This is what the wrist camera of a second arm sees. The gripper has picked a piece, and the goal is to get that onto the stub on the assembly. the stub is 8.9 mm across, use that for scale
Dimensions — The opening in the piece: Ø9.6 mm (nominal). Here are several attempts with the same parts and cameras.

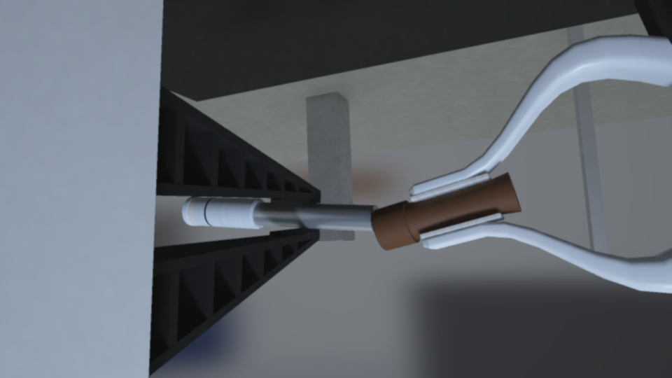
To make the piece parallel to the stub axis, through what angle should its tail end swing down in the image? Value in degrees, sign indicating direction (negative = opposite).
18
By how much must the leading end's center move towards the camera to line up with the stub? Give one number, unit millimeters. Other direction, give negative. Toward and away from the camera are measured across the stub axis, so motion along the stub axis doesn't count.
-0.2

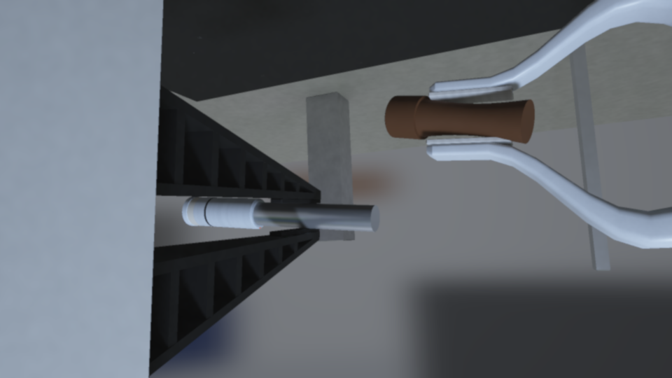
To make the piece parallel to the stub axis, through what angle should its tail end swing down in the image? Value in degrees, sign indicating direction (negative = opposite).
-7
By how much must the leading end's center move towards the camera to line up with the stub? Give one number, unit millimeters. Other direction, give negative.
6.5
